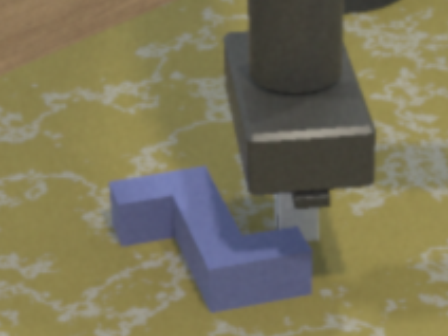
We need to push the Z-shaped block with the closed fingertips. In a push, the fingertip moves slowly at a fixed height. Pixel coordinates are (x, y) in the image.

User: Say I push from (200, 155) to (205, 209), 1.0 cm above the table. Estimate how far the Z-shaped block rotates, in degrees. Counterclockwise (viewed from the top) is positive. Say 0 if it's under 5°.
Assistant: 0
